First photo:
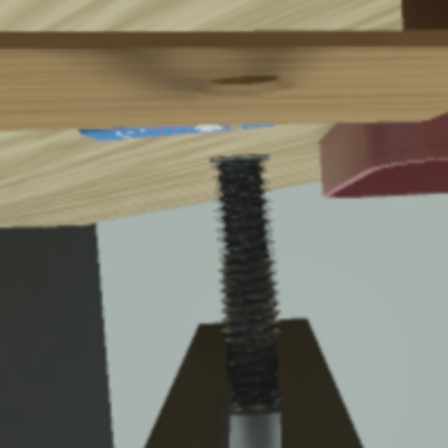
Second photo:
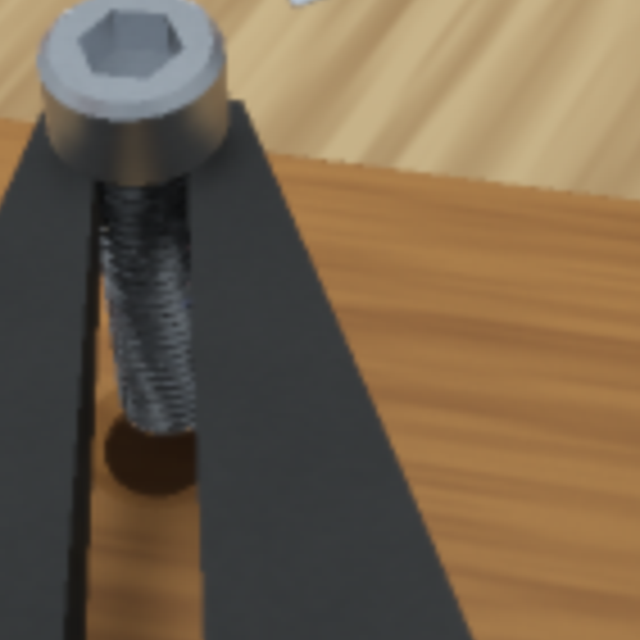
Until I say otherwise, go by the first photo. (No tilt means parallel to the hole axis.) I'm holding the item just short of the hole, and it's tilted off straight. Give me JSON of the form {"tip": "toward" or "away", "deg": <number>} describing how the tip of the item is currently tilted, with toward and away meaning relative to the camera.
{"tip": "toward", "deg": 4}

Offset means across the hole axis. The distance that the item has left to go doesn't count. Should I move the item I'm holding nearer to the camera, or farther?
I should move it farther.

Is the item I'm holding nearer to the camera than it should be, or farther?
It's nearer than it should be.

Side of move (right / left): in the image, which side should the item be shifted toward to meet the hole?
Right

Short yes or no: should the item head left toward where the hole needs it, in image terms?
No
